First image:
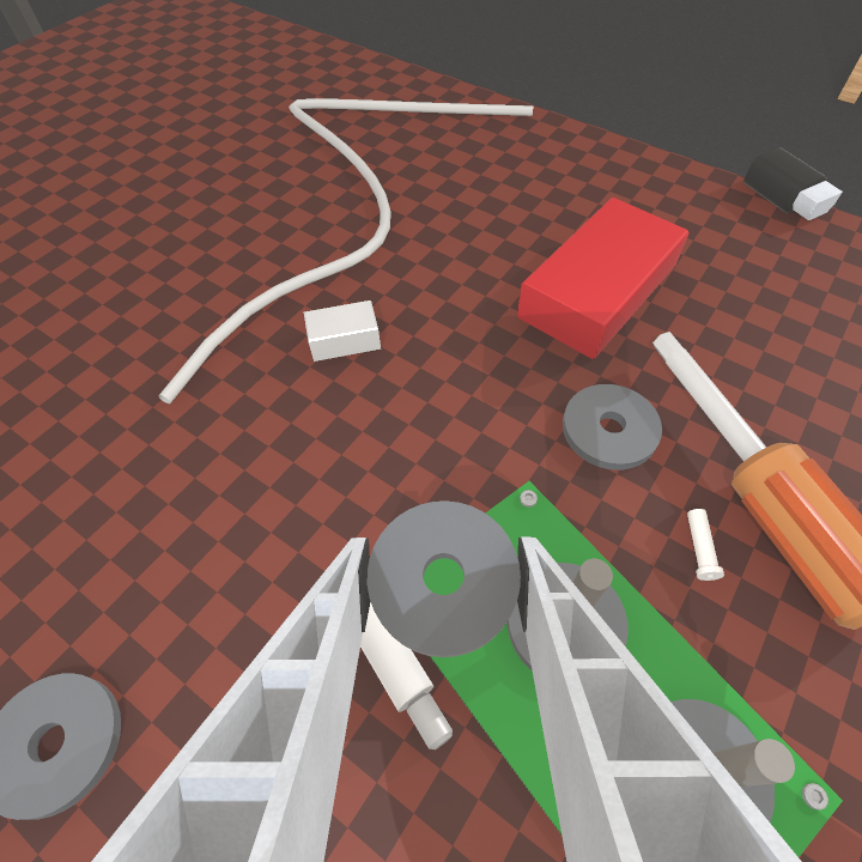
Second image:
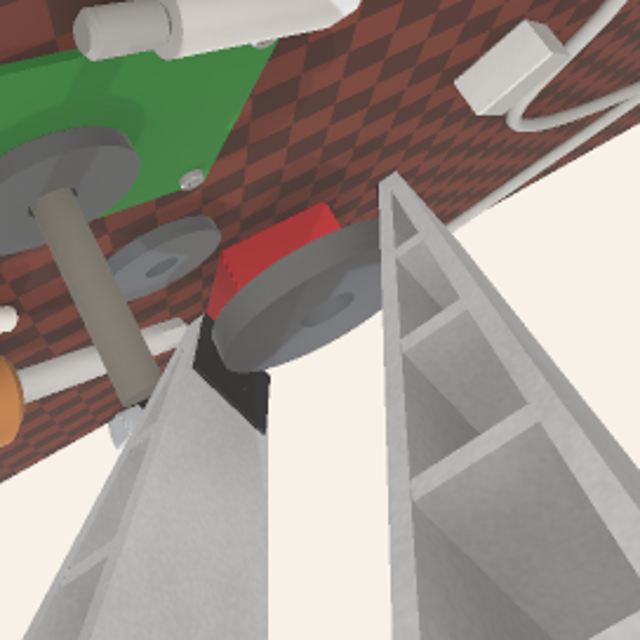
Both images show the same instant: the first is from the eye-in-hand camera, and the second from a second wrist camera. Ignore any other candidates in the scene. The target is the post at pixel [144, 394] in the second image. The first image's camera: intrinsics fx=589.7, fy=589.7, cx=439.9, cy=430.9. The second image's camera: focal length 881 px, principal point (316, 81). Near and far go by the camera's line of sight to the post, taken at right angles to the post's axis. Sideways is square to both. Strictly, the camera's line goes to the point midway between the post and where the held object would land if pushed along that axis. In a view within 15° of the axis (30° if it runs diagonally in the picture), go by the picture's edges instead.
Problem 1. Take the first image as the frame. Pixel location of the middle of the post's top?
(596, 574)
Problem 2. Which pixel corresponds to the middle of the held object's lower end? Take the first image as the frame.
(443, 578)
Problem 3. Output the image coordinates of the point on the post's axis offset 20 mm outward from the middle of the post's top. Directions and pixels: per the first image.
(615, 543)
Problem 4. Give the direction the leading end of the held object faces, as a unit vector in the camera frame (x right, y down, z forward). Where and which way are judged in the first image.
[0.02, 0.44, 0.90]
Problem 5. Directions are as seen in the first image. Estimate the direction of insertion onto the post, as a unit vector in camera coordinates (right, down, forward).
[0.01, 0.55, 0.84]
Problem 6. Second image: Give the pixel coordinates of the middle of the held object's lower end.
(313, 284)
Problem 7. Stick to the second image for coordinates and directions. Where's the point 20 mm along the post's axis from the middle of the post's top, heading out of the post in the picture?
(195, 501)
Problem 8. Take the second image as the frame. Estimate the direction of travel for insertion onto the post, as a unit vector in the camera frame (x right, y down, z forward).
[-0.51, -0.77, 0.38]
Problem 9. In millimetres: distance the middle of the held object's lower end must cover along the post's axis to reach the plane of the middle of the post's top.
2.4 mm
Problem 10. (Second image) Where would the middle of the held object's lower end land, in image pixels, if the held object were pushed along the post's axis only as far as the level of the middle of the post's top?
(306, 272)
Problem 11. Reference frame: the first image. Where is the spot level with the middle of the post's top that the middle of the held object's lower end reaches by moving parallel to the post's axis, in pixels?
(443, 581)
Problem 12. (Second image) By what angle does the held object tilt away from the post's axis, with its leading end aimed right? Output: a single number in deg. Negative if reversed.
2
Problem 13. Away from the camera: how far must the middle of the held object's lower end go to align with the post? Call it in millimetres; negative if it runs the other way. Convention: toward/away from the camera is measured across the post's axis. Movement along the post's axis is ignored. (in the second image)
19.2
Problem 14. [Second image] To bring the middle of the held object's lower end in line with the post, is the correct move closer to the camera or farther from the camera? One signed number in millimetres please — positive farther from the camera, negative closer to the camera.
19.2
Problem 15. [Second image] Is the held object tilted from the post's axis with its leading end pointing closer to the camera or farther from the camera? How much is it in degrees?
farther, 7°
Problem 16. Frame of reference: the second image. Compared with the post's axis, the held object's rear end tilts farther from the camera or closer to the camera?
closer
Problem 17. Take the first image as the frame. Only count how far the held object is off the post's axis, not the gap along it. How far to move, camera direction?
15.5 mm away from the camera.
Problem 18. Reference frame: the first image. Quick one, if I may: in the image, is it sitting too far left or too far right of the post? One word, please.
left
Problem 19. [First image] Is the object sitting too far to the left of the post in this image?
Yes
